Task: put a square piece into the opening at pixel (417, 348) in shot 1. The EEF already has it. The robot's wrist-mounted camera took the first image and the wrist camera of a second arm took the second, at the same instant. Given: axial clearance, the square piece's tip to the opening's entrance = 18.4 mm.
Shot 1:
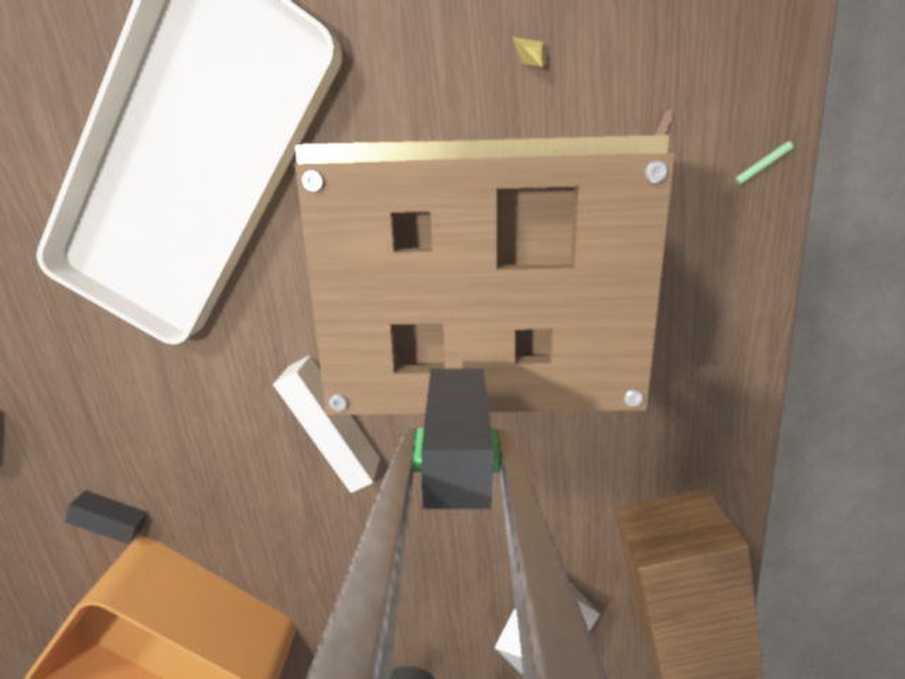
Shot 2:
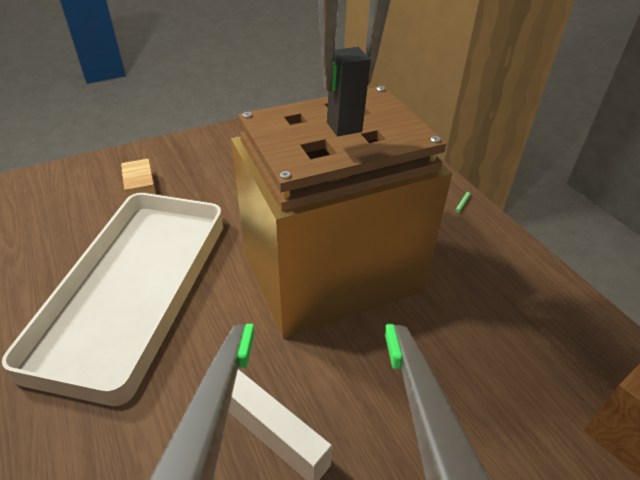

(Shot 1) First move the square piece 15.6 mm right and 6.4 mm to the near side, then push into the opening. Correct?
No. That move goes the wrong way. Move the square piece 15.6 mm left and 6.4 mm to the near side. Then guide it straight in.

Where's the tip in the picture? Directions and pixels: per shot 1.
(457, 392)

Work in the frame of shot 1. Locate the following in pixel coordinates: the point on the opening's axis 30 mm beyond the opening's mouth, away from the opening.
(409, 382)

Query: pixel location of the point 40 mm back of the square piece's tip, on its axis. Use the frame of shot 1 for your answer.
(457, 461)

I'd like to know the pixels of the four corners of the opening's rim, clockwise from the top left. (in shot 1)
(389, 324), (443, 323), (445, 372), (393, 373)

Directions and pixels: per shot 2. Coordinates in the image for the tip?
(344, 127)

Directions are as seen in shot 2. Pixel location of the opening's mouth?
(318, 149)

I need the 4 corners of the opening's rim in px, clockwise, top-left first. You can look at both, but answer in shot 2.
(299, 144), (325, 139), (337, 153), (310, 159)

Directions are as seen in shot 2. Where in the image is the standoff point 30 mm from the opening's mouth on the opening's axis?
(318, 108)

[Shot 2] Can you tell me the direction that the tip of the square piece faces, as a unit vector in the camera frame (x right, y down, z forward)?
[-0.04, 0.72, 0.70]

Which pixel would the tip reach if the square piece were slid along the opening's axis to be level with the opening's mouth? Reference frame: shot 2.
(343, 151)

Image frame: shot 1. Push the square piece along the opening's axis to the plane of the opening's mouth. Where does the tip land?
(457, 370)

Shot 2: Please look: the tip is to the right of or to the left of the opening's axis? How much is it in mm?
right, 16.7 mm
